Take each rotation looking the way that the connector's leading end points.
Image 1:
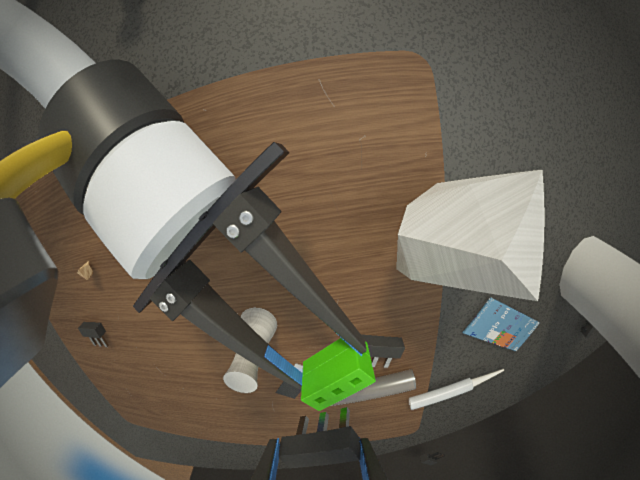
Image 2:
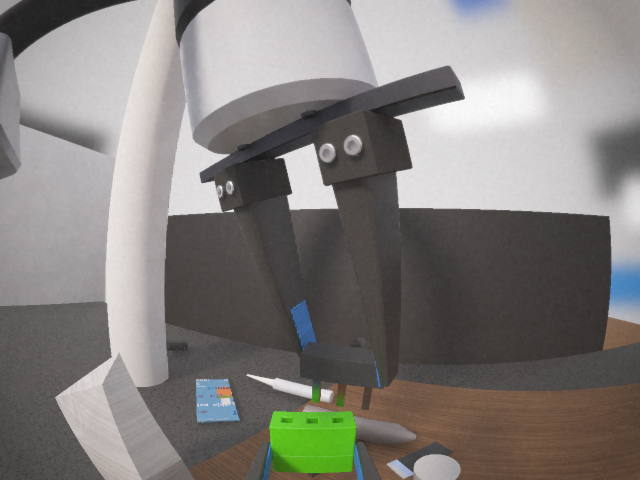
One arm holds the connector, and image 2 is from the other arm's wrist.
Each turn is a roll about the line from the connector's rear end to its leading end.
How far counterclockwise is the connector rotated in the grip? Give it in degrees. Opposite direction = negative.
26
